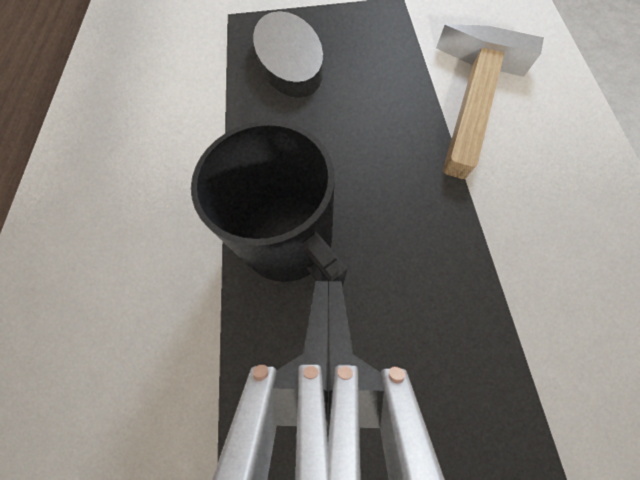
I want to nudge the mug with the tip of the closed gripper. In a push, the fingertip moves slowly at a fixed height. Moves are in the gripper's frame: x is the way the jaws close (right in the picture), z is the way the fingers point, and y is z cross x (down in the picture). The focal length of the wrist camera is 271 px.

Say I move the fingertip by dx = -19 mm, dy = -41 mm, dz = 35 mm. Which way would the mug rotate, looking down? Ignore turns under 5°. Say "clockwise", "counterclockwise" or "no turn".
counterclockwise

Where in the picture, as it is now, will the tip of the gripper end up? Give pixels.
(296, 201)

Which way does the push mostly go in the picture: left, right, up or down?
up
